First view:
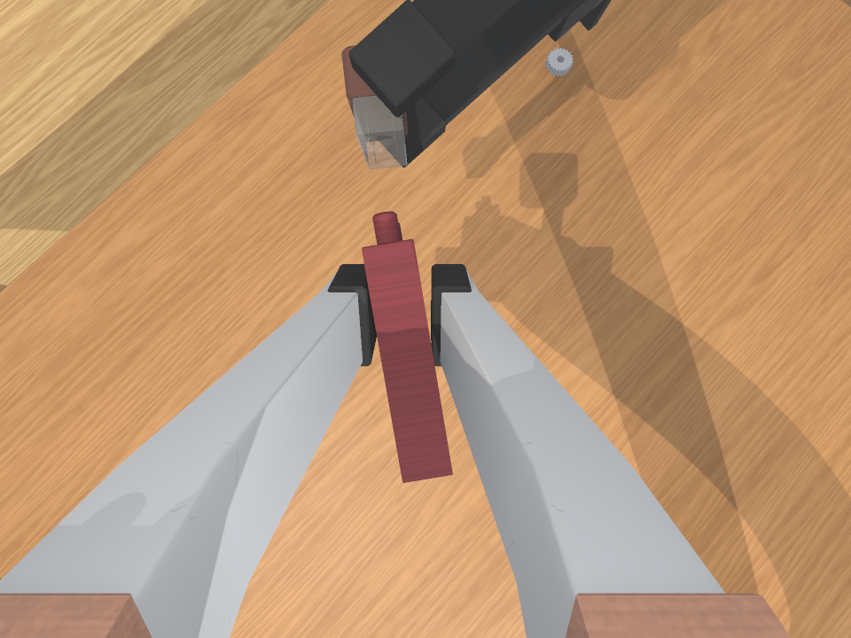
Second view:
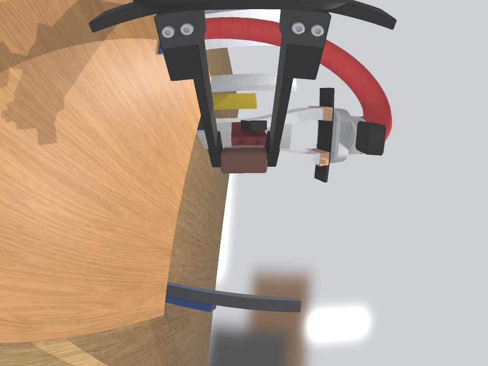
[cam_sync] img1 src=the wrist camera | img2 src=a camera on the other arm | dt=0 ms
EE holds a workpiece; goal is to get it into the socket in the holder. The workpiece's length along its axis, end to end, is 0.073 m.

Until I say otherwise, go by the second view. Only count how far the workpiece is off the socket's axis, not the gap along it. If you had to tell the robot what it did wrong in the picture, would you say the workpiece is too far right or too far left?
I'd say it's too far right.

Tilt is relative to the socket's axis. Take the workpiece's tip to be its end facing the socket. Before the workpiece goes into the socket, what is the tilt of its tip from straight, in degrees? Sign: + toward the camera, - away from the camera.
-3°

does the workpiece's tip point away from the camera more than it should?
yes

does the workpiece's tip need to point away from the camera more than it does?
no

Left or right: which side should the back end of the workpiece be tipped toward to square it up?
Right

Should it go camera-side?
Yes.

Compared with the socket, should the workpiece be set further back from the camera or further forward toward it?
Further forward
